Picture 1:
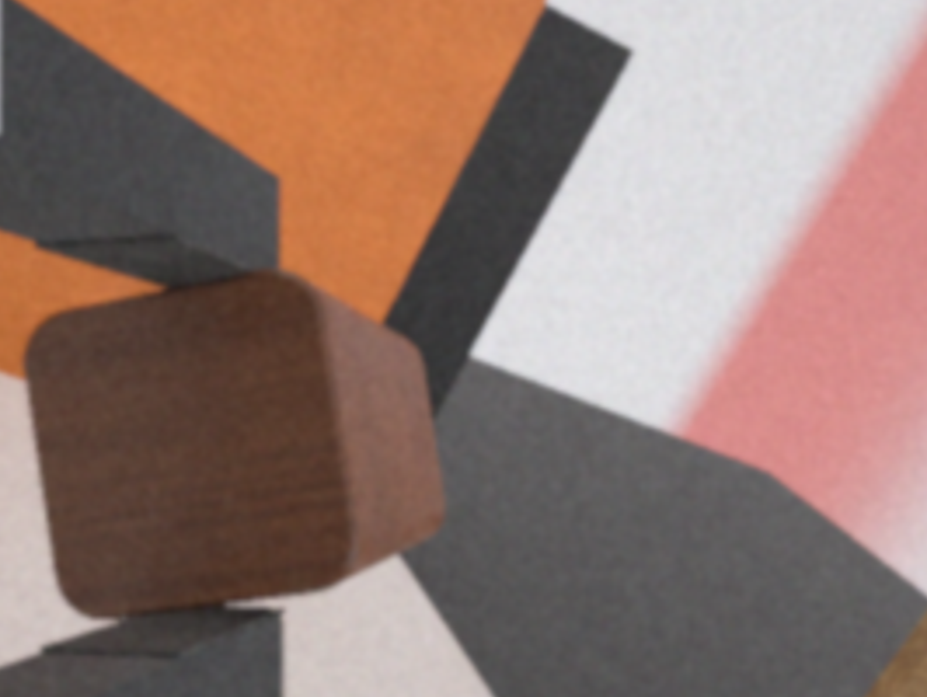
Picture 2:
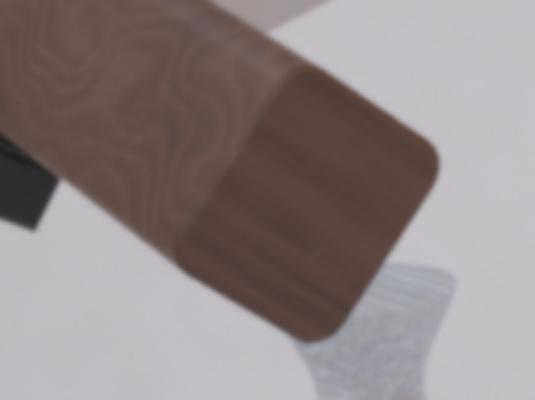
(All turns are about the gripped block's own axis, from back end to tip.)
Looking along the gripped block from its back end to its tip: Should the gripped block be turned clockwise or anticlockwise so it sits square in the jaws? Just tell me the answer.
clockwise
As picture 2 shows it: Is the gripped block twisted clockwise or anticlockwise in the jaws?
clockwise
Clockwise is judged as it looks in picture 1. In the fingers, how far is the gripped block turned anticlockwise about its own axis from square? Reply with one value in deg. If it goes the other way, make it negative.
8.7
